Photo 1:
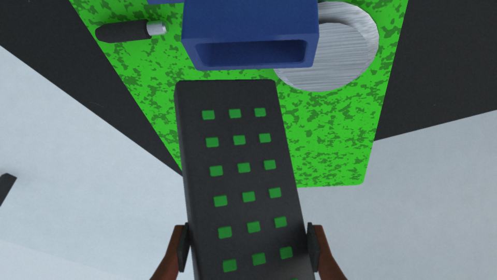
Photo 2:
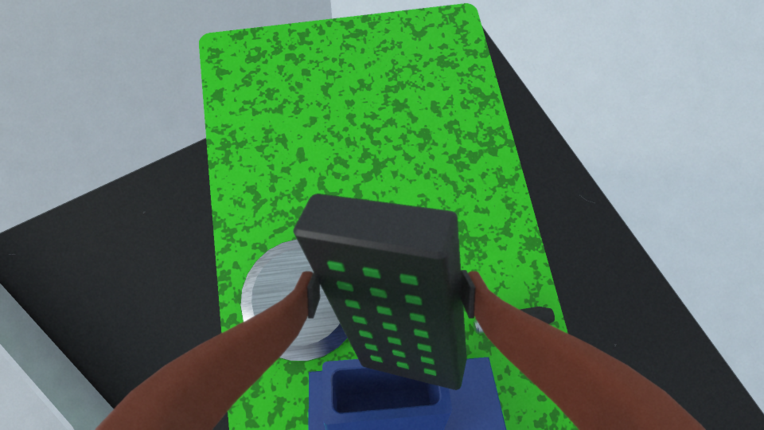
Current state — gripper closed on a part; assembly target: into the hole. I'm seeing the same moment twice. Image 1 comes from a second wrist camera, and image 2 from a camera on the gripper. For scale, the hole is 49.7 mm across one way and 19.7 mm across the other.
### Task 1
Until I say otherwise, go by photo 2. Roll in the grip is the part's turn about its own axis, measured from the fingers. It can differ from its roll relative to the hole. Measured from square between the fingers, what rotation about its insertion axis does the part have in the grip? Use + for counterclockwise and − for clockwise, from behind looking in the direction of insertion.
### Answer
-18°
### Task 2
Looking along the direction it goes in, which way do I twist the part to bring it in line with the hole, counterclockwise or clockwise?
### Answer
Twist it 23° counterclockwise.
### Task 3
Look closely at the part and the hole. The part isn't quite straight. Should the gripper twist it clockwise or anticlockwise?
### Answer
anticlockwise
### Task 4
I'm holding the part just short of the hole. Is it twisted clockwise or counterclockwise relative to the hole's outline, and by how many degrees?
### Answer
Clockwise, 23 degrees.
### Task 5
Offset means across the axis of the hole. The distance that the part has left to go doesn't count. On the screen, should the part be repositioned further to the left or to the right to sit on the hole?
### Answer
It should be repositioned further to the left.
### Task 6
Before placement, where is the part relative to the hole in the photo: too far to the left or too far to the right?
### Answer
It's too far to the right.
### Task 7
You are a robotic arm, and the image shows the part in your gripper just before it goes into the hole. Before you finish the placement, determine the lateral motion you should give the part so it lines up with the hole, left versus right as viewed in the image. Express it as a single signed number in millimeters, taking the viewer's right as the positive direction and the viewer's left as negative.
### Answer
-11.3 mm
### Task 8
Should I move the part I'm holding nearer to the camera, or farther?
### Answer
I should move it nearer.
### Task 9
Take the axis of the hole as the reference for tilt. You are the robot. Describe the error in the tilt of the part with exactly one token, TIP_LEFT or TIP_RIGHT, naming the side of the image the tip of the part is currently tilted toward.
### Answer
TIP_RIGHT
